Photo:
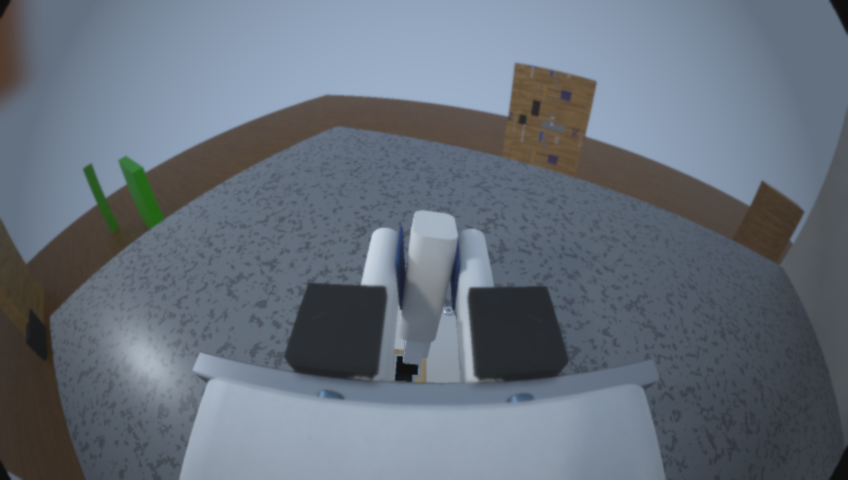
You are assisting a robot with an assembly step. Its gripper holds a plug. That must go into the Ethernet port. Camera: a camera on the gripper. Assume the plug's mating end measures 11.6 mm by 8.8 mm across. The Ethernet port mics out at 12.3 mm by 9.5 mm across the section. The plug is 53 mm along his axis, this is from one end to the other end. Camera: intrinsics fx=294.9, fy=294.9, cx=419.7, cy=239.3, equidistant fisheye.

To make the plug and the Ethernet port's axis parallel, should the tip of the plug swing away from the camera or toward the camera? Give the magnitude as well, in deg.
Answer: Away, 9°
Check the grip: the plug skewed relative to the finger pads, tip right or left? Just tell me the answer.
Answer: Left
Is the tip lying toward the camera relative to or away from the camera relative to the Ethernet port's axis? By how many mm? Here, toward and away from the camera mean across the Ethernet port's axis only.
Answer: Toward, 2 mm
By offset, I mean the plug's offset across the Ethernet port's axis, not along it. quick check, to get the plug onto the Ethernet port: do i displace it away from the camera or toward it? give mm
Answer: away from the camera, 2 mm
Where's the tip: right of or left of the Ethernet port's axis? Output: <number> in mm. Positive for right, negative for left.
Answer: 3
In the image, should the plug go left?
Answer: Yes
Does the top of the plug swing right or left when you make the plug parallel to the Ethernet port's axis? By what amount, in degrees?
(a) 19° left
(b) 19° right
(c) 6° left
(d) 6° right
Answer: c
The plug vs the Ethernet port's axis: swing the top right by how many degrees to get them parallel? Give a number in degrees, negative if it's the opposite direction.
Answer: -6
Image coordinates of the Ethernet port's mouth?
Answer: (404, 368)
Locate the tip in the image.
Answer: (412, 352)
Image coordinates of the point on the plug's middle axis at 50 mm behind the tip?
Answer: (433, 233)
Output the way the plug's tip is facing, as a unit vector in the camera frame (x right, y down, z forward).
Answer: [-0.13, 0.87, 0.48]
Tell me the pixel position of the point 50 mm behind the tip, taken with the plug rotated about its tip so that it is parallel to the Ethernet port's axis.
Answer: (413, 250)
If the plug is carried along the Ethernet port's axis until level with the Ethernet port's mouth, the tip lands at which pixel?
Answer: (412, 371)
